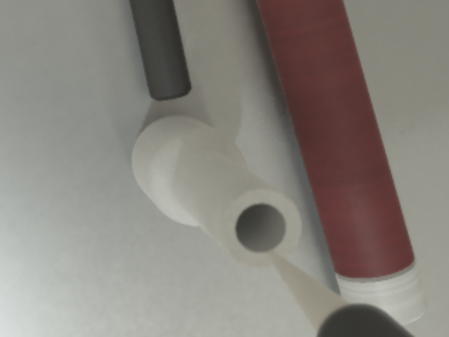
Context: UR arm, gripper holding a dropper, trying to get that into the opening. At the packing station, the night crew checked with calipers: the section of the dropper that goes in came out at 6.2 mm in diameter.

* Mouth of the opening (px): (260, 228)
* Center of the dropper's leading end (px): (271, 254)
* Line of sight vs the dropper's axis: 23°
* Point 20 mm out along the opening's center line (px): (307, 266)
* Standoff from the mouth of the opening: 13.1 mm
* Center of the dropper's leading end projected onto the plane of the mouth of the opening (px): (243, 230)
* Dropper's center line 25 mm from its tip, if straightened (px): (342, 316)
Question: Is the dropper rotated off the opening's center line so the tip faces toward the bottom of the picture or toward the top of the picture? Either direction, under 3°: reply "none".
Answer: none
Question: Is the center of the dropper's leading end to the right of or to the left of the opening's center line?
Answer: Left
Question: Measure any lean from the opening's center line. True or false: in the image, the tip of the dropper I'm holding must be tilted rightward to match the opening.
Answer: False
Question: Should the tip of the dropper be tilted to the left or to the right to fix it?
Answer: The tip should be tilted to the left.
